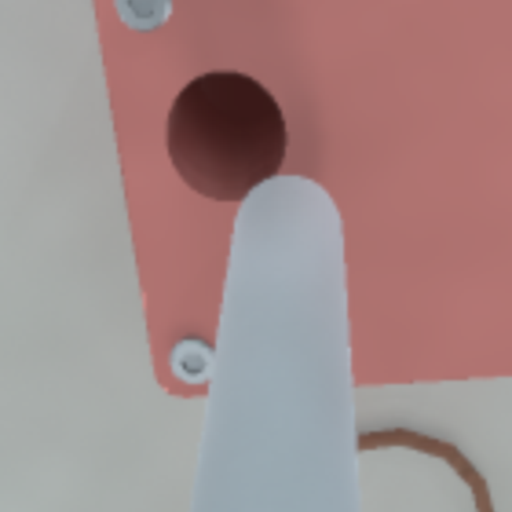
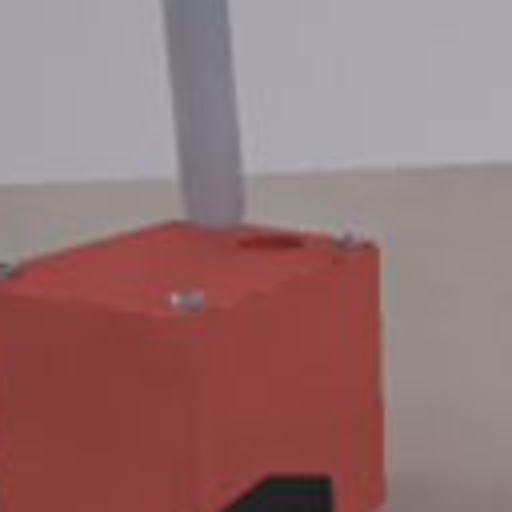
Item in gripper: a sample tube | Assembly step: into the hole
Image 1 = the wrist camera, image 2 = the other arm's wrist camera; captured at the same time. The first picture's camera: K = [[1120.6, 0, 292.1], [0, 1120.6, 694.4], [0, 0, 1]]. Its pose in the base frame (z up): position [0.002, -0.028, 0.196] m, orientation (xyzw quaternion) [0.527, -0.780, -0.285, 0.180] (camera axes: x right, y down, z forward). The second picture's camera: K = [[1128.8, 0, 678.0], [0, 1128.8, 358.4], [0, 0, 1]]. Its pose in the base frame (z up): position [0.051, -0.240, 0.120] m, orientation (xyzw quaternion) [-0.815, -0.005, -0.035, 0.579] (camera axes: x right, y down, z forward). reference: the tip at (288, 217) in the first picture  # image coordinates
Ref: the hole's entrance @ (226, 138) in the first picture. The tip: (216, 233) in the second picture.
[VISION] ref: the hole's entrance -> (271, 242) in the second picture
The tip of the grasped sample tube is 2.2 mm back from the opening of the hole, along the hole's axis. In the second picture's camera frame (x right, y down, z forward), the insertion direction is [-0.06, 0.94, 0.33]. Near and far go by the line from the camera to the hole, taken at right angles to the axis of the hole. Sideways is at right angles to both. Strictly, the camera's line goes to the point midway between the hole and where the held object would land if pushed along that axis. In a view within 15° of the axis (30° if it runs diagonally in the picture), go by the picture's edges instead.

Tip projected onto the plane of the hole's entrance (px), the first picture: (289, 211)
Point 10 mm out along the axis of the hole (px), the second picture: (268, 195)
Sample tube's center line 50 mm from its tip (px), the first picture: (279, 419)
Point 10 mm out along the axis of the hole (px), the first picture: (220, 162)
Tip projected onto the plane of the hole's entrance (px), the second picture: (217, 244)
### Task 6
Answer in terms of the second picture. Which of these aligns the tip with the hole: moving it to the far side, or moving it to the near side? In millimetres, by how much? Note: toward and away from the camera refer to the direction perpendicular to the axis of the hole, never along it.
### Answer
Far side, 0.2 mm
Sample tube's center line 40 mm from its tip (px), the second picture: (197, 30)
